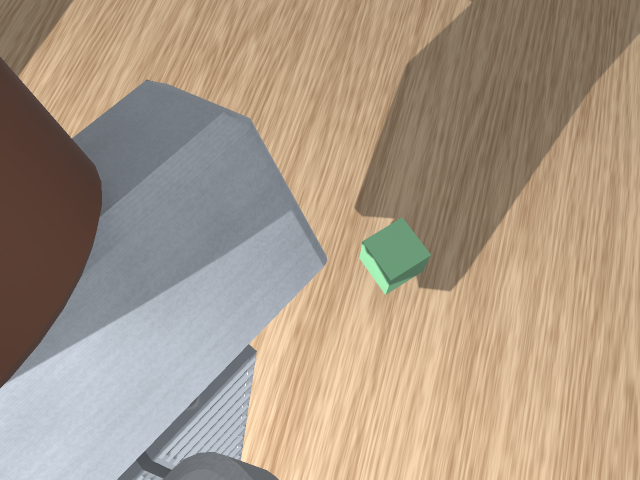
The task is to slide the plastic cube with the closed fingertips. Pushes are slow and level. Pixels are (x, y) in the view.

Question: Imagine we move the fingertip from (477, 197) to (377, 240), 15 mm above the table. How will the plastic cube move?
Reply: It slides, and turns counterclockwise by about 70° (seen from above).
